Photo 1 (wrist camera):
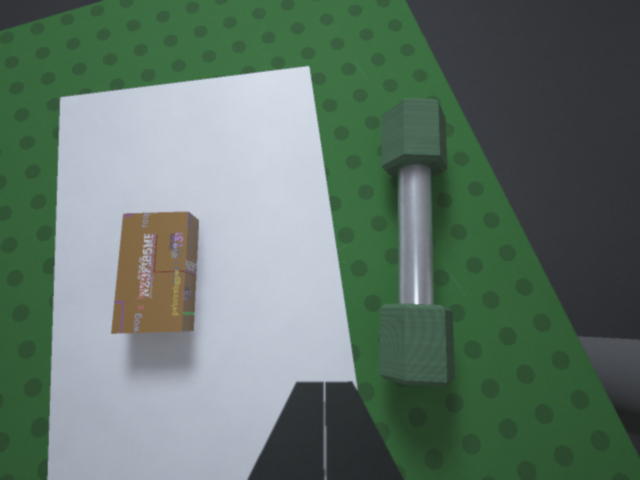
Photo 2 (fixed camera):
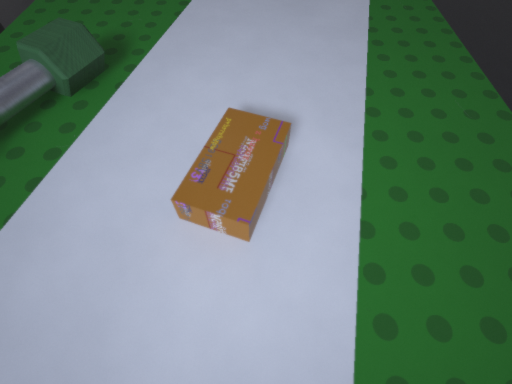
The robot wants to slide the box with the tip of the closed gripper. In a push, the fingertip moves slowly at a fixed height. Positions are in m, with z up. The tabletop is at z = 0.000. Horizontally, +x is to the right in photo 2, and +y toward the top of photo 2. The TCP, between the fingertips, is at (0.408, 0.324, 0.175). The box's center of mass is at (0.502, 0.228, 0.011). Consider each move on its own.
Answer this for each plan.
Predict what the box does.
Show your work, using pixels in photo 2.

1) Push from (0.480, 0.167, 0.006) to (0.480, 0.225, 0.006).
Center of mass: (238, 168)
Path: (196, 258) to (205, 177)
Looking along the push, its line passes 0.022 m left of the center of mass.
Pushing on the left turns it clockwise.
Answer: It slides, and turns clockwise by about 15° (seen from above).

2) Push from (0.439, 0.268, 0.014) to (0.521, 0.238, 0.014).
Center of mass: (238, 168)
Path: (155, 124) to (265, 154)
Looking along the push, its line passes 0.016 m left of the center of mass.
Pushing on the left turns it clockwise.
Answer: It slides, and turns clockwise by about 45° (seen from above).

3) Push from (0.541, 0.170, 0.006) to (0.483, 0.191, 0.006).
Center of mass: (238, 168)
Path: (302, 252) to (206, 220)
Looking along the push, its line passes 0.041 m left of the center of mass.
Pushing on the left turns it clockwise.
Answer: It slides, and turns clockwise by about 35° (seen from above).
